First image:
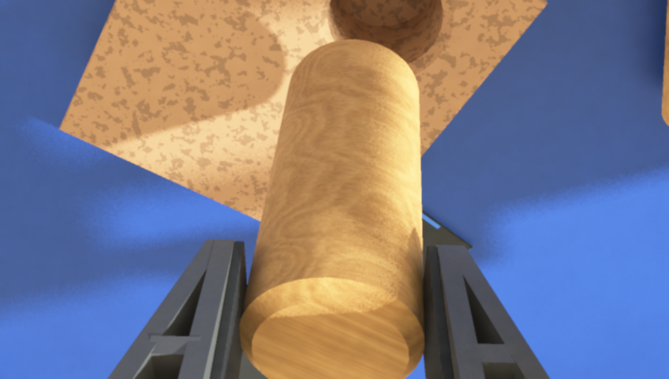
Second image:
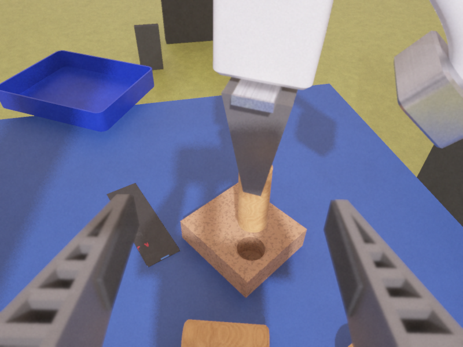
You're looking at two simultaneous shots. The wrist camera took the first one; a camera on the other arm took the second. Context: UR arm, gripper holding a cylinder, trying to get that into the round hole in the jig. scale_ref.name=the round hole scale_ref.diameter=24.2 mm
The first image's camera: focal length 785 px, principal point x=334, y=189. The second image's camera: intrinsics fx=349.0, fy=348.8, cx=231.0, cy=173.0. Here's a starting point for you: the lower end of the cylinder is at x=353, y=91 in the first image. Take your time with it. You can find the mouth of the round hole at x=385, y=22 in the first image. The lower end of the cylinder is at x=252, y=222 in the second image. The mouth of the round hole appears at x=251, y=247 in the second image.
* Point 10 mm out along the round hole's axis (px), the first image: x=385, y=45
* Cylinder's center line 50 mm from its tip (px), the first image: x=335, y=292
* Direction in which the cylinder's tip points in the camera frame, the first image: [0.07, -0.64, 0.76]
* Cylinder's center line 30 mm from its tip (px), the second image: x=254, y=196
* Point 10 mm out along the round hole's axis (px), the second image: x=251, y=239
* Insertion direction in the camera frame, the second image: [-0.02, 0.74, 0.68]
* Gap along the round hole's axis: 24 mm
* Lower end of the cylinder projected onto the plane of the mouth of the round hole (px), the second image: x=250, y=241
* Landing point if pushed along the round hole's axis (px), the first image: x=356, y=29

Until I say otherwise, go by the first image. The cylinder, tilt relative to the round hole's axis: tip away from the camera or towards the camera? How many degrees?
Towards, 2 deg

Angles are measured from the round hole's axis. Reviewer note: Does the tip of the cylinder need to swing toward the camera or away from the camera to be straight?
The tip needs to swing 2° away from the camera.

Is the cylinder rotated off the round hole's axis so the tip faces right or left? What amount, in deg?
Right, 2 deg

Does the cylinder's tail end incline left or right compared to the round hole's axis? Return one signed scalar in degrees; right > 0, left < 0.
-2

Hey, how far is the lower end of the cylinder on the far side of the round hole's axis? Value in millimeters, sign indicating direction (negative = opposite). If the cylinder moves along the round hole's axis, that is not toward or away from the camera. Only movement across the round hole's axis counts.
2

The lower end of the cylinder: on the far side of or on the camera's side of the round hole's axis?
Far side

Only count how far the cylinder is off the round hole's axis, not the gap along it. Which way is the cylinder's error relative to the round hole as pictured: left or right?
Left

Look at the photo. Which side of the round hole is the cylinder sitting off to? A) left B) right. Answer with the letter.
A
